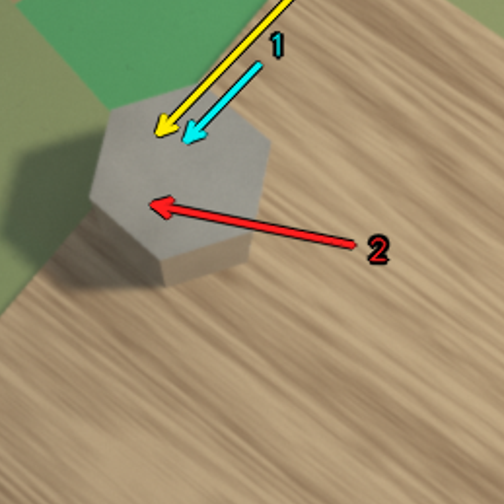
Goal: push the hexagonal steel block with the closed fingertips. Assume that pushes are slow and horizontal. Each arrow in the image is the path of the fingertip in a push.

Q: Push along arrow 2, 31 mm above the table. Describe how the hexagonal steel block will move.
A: It slides, and turns clockwise by about 50° (seen from above).
